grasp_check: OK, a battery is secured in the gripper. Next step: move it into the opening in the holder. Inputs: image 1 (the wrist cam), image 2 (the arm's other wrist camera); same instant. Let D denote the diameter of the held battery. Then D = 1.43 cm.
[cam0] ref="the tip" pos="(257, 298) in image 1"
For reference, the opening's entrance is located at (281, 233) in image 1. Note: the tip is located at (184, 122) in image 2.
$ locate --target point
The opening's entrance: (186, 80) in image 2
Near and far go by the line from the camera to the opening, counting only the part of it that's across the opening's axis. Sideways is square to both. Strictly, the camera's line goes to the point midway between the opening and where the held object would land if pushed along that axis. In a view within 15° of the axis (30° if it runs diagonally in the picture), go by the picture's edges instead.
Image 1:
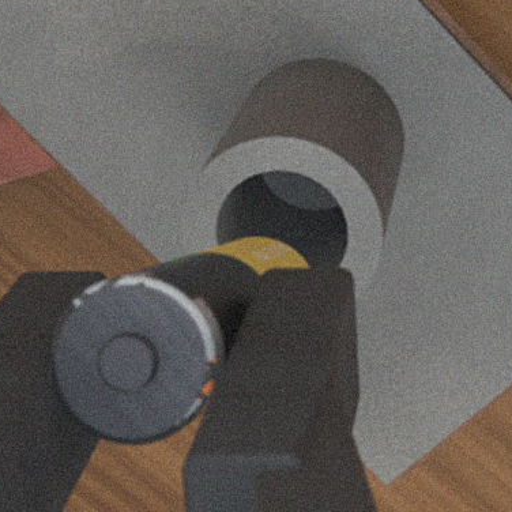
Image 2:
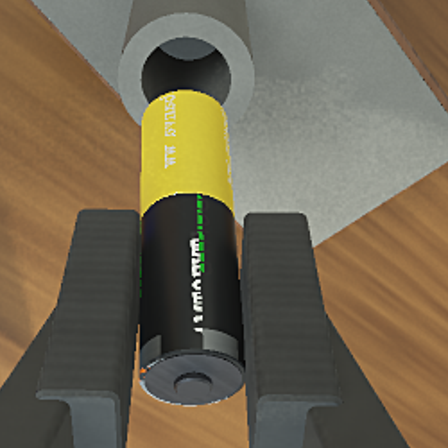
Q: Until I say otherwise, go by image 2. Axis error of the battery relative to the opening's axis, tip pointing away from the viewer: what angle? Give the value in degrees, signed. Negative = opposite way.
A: -17
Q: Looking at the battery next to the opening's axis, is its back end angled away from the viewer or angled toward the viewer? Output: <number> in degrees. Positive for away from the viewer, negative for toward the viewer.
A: +17
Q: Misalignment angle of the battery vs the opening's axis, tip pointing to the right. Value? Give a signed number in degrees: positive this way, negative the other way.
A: -3
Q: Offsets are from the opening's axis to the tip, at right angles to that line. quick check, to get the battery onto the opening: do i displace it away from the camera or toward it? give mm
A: away from the camera, 0.7 mm
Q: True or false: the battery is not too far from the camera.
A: True
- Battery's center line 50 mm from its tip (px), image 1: (130, 361)
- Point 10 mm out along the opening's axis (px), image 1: (270, 262)
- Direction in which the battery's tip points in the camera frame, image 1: [0.08, 0.00, 1.00]
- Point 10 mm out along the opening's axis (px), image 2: (185, 102)
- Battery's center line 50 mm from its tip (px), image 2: (193, 381)
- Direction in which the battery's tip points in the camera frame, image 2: [-0.02, -0.79, 0.62]
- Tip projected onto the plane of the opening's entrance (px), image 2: (186, 77)
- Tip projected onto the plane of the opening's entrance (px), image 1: (282, 238)
